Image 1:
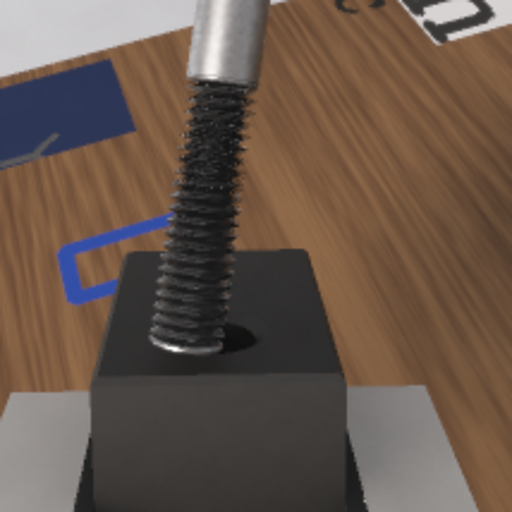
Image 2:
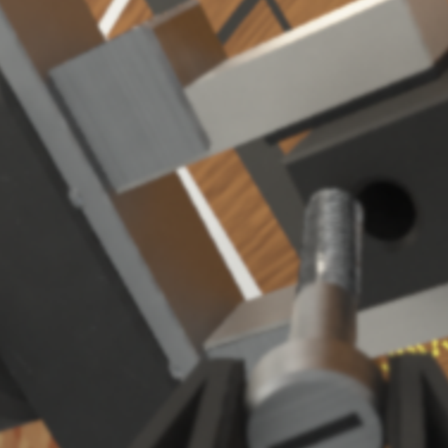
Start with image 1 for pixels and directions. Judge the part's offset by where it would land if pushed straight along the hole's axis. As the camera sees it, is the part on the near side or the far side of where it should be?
the near side
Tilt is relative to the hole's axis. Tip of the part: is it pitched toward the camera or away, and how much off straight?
Toward, 13°
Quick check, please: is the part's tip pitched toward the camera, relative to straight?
Yes
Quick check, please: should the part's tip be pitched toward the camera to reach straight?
No
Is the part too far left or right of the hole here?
left
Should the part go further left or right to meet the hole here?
right
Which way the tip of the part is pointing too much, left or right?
It points too much to the left.
